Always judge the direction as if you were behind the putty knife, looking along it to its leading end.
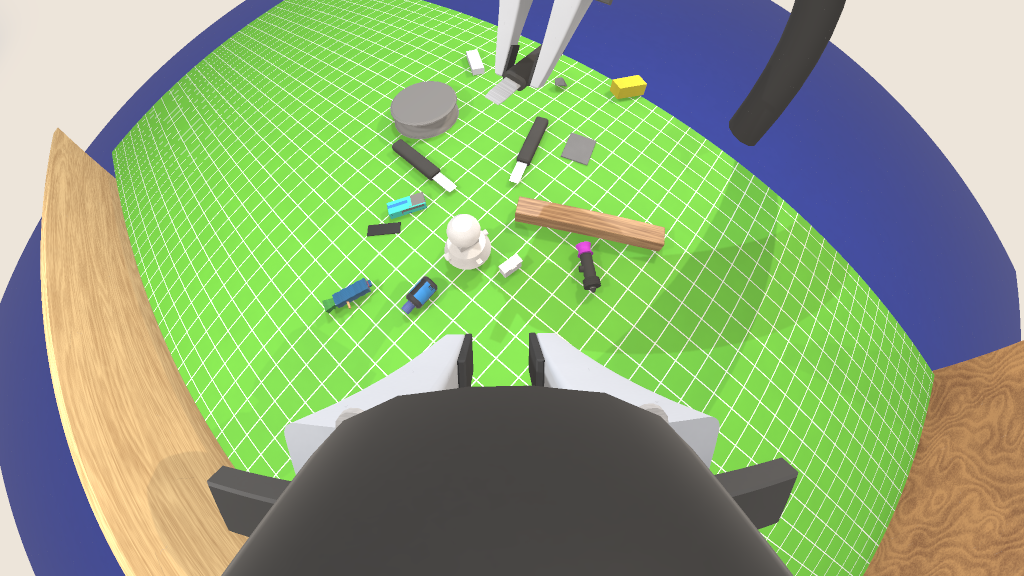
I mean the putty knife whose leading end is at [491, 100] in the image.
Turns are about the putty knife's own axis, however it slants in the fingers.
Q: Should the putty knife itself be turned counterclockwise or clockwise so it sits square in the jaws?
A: clockwise
